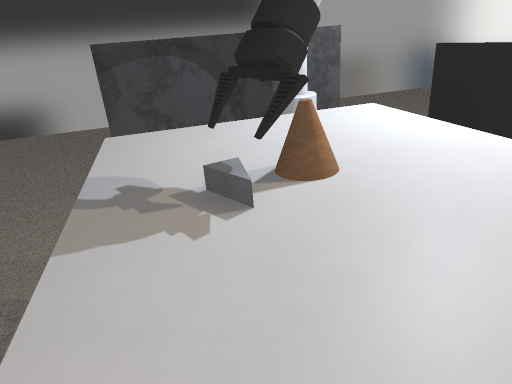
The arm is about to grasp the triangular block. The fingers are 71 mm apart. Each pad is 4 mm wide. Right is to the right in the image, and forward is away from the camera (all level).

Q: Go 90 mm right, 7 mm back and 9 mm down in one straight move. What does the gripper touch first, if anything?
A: The cone
